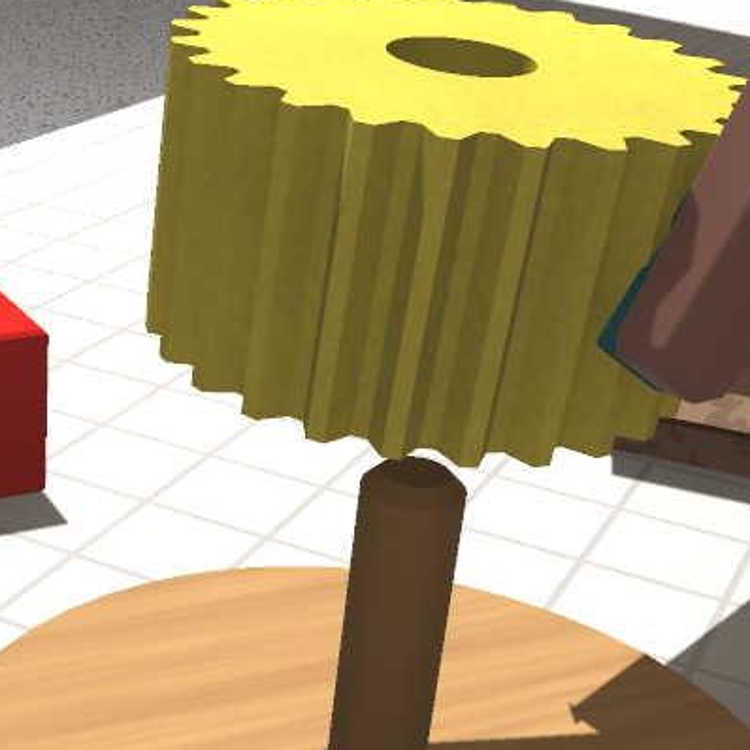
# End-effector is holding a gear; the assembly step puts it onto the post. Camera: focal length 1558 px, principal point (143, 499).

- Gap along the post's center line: 12 mm
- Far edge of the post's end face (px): (417, 456)
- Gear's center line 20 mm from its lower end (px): (452, 101)
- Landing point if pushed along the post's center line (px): (393, 463)
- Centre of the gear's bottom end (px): (409, 337)
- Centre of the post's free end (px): (415, 471)
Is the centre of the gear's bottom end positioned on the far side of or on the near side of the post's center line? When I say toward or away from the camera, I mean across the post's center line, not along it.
Far side
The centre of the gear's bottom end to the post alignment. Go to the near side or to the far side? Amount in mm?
Near side, 1 mm
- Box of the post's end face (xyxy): [379, 456, 452, 487]
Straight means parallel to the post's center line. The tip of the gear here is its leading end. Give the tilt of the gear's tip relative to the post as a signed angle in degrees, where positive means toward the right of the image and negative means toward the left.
-3°
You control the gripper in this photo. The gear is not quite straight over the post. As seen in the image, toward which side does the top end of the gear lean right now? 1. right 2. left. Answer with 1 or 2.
1
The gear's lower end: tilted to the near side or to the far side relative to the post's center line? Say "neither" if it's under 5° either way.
neither
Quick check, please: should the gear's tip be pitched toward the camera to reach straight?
Yes
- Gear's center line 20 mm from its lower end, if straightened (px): (441, 97)
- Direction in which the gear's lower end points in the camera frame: [-0.08, 0.86, 0.50]
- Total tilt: 4°
